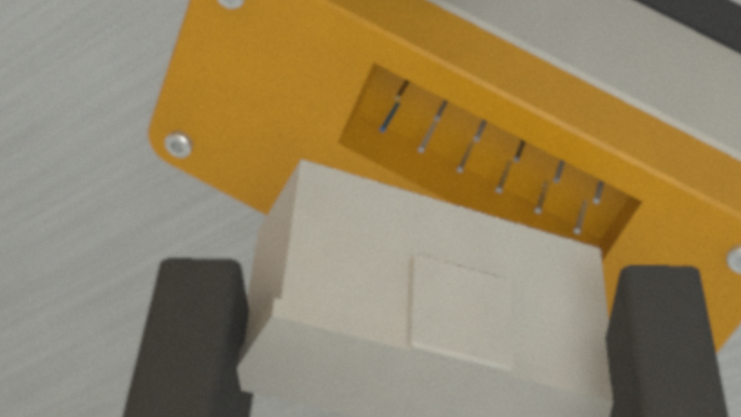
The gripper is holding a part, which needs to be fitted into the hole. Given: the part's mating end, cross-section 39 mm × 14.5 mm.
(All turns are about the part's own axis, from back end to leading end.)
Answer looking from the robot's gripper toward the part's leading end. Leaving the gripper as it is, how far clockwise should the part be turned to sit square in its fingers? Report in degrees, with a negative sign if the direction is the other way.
-24

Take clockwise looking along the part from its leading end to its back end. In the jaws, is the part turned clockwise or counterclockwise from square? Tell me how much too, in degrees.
Counterclockwise, 24°

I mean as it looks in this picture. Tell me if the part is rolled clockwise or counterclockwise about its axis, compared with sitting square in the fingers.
Clockwise

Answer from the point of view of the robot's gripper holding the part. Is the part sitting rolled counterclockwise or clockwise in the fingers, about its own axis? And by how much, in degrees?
Clockwise, 24°
